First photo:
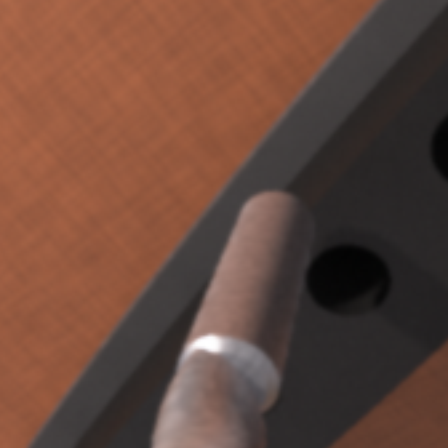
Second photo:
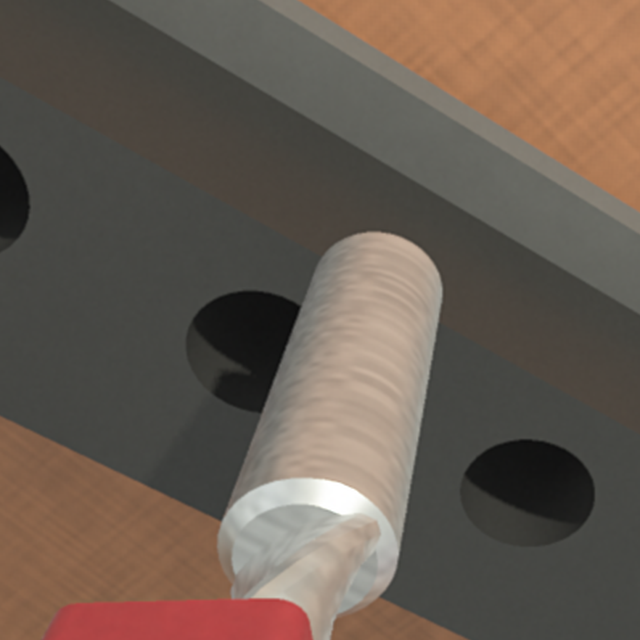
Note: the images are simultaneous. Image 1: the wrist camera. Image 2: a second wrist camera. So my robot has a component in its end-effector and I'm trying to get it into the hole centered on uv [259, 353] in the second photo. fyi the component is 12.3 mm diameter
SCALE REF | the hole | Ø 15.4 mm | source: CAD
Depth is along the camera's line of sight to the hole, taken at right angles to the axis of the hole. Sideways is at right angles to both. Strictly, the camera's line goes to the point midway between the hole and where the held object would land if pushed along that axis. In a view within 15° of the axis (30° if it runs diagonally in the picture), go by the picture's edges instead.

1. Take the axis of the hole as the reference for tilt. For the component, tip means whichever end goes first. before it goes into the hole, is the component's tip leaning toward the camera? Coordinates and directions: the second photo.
no
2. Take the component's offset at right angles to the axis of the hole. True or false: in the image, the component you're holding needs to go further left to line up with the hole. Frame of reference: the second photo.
True
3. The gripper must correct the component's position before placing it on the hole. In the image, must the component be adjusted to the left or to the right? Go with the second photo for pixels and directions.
To the left
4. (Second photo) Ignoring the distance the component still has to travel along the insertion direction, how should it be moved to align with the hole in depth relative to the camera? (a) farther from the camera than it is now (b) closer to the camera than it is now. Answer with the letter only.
a
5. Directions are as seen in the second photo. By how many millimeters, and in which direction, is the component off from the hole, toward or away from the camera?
17.2 mm toward the camera
